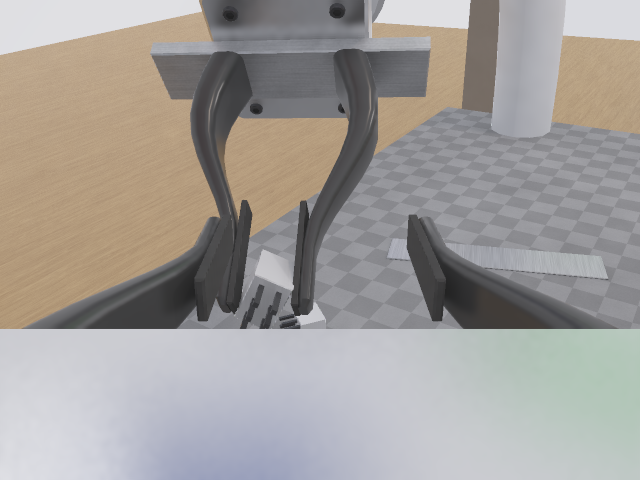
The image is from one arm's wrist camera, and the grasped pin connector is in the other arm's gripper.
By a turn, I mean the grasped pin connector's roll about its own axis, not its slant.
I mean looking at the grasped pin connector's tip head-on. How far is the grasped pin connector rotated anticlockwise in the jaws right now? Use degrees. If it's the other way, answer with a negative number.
-27.0
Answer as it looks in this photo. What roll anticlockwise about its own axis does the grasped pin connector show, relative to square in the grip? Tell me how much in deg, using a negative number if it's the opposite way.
-27.0
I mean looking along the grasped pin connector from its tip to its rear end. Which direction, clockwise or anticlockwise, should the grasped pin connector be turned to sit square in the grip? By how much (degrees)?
27.0 deg anticlockwise
